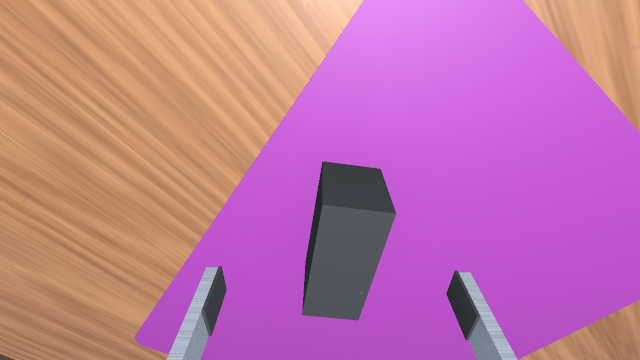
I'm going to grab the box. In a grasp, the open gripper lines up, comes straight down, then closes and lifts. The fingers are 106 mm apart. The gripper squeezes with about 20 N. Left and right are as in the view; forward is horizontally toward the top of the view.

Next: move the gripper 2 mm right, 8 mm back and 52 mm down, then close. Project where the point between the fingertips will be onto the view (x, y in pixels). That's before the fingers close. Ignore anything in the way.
[336, 222]

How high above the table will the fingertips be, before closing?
3 mm

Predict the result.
It's held firmly, and lifts cleanly.
